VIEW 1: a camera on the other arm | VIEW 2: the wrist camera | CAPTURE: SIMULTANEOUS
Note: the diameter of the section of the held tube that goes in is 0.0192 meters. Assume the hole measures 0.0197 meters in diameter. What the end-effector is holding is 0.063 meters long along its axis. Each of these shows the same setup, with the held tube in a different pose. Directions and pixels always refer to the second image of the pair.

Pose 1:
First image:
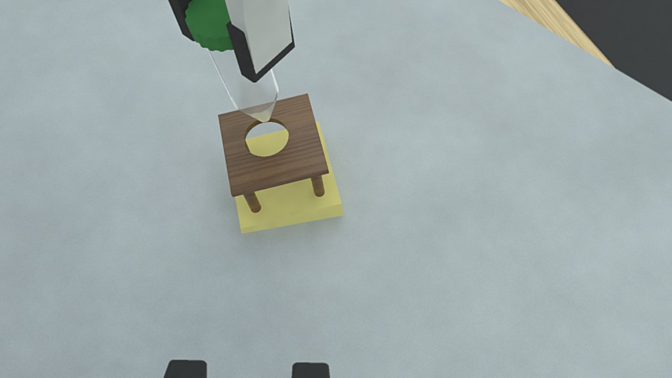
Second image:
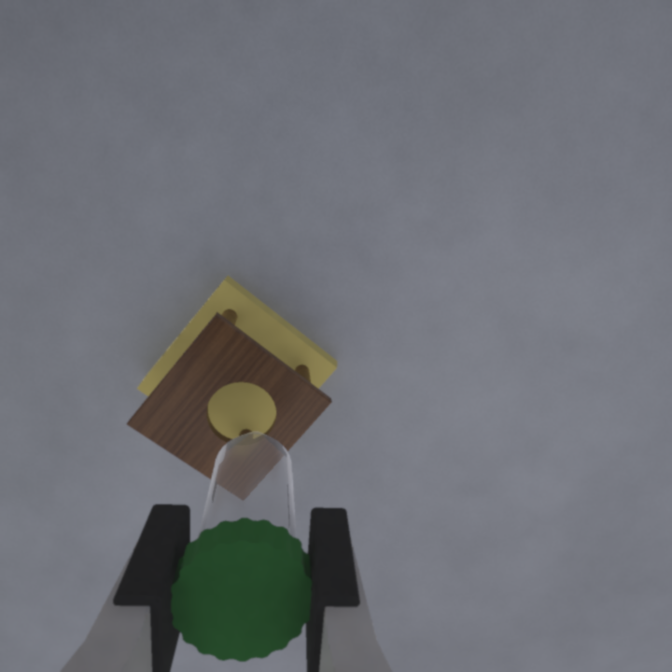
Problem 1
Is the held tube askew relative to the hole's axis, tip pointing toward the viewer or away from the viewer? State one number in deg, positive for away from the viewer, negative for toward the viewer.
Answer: 2.4
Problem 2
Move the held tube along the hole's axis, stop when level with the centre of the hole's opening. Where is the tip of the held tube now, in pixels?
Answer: (256, 431)

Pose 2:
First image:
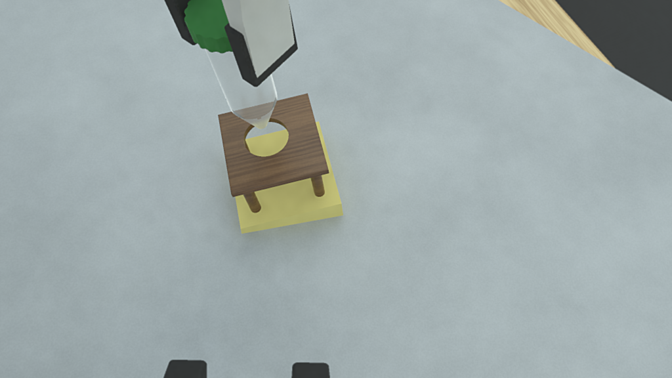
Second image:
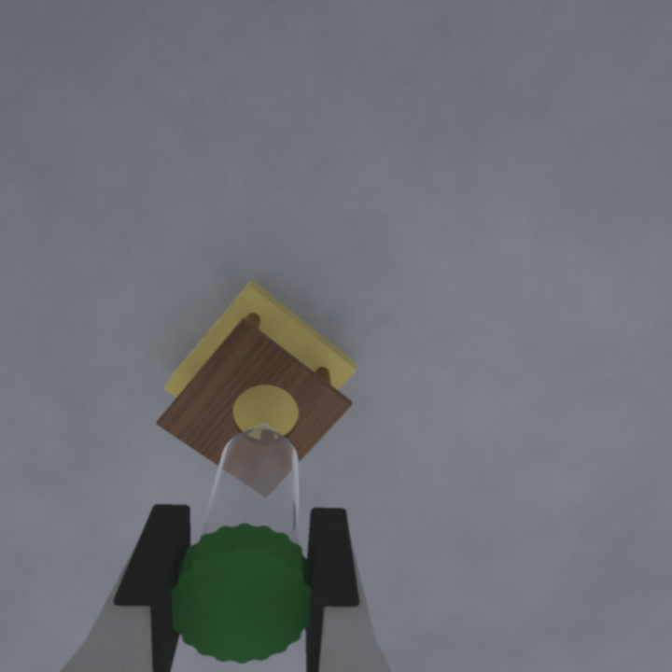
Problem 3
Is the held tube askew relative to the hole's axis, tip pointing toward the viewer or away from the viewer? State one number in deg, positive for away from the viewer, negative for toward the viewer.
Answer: 0.0
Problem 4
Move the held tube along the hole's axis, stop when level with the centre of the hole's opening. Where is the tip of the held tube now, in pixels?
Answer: (265, 415)

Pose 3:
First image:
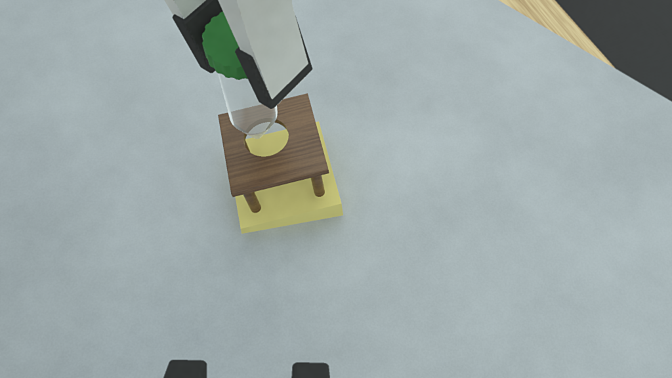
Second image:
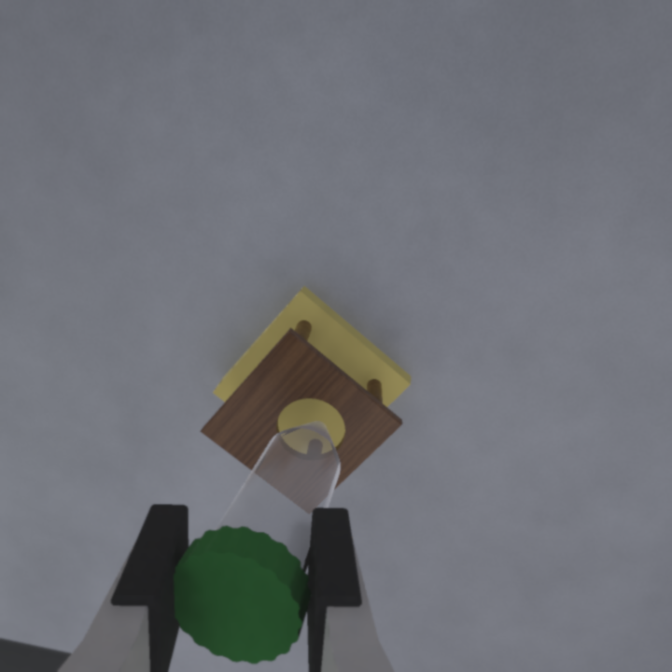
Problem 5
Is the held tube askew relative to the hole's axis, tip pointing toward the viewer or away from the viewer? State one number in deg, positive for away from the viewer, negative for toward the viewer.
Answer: -2.4
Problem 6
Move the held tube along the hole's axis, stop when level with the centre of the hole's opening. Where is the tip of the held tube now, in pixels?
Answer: (319, 423)

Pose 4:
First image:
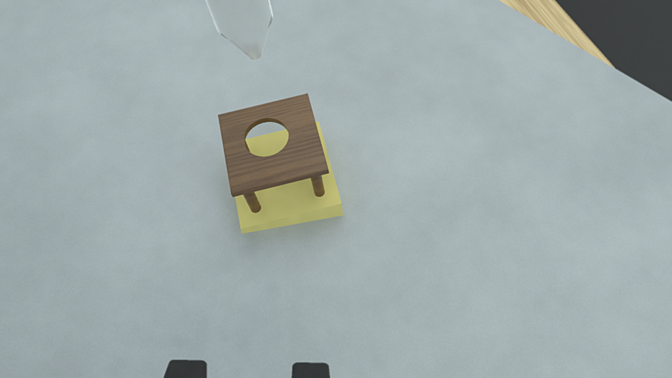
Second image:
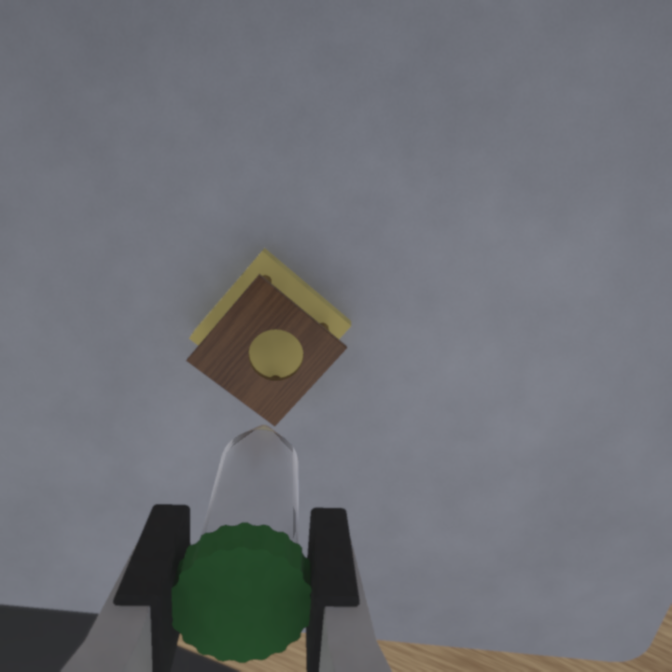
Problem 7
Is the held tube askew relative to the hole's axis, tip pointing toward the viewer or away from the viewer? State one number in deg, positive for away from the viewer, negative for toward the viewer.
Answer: 0.4
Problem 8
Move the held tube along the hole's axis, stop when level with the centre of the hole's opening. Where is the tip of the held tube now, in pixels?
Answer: (271, 371)
